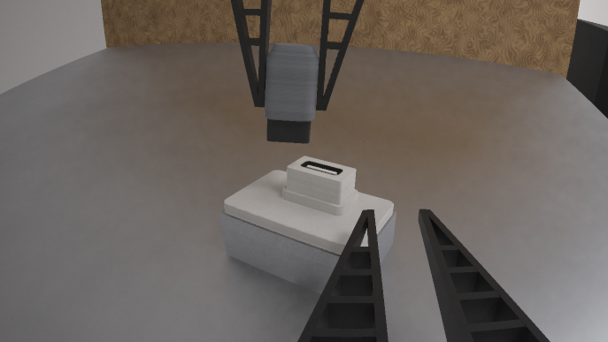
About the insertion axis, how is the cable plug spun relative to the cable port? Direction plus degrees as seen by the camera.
CCW 30°
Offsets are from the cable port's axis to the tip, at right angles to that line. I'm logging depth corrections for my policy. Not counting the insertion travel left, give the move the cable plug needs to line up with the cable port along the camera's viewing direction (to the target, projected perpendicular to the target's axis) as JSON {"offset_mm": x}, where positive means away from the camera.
{"offset_mm": 2}
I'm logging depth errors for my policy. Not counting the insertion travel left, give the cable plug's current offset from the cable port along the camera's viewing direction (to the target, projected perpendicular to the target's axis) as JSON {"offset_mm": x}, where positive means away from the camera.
{"offset_mm": -2}
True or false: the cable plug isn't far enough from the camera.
True
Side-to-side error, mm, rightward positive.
-16 mm
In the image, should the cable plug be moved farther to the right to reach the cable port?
Yes
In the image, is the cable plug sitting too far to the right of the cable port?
No
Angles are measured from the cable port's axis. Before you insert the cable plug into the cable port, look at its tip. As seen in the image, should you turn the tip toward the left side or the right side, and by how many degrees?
The right side, 2 degrees
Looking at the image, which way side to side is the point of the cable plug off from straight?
Left
